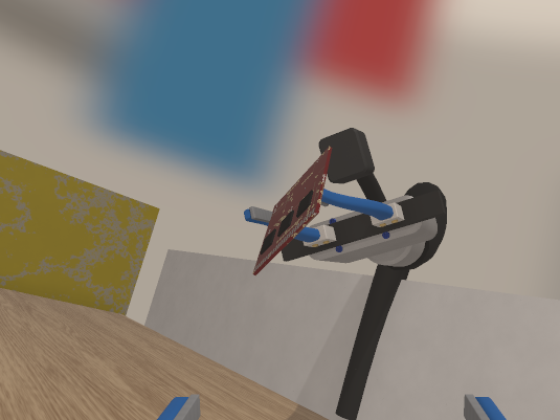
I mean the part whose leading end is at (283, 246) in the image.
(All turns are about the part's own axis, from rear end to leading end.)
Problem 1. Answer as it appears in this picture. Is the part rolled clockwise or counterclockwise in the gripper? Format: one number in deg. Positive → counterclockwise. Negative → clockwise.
26
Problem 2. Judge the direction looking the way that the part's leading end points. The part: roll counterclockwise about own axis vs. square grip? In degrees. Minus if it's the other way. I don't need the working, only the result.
-26
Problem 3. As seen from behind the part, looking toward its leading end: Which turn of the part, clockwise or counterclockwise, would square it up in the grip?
Counterclockwise
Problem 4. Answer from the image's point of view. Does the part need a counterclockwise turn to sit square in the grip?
No
